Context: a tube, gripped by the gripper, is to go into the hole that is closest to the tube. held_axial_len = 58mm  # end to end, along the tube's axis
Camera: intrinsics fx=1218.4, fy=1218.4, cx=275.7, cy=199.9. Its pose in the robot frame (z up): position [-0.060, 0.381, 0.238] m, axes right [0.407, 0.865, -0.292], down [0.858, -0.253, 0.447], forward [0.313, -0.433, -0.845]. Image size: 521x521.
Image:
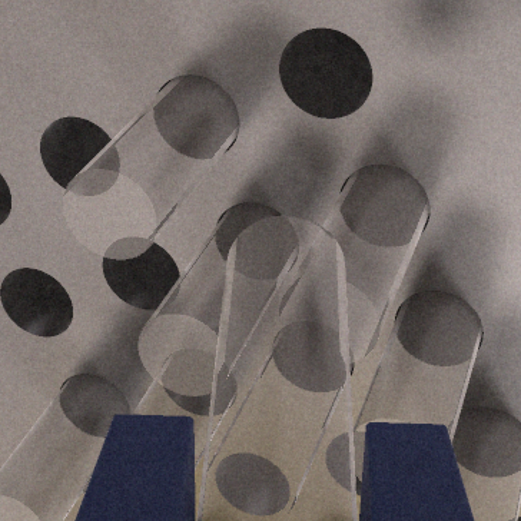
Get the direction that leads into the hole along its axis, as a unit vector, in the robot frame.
[0.00, 0.00, -1.00]
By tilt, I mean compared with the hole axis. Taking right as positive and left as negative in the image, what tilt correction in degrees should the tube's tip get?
16°
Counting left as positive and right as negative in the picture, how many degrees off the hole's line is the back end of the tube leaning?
-16°
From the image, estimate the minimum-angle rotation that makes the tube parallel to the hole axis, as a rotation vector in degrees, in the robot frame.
[14, -7, 0]
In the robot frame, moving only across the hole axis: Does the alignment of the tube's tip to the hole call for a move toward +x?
no
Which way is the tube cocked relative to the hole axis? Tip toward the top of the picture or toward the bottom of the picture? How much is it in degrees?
0 degrees
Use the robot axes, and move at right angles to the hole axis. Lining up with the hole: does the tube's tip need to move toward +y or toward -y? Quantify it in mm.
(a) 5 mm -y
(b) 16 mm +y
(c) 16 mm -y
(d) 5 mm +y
a
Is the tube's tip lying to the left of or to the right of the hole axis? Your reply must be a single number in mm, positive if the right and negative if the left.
7
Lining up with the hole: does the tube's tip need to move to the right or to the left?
left
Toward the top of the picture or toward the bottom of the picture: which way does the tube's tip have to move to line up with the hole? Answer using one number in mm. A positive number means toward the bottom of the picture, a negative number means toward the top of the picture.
-4
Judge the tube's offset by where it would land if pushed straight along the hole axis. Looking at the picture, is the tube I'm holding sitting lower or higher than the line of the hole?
lower
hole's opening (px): (325, 74)
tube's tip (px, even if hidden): (286, 262)
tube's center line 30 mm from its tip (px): (280, 436)
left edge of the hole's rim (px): (279, 68)
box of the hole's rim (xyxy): [279, 28, 372, 118]
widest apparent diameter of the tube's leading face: 106 px
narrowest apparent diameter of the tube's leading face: 90 px
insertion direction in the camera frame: [0.29, -0.45, 0.85]
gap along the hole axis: 45 mm
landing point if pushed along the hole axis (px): (375, 108)
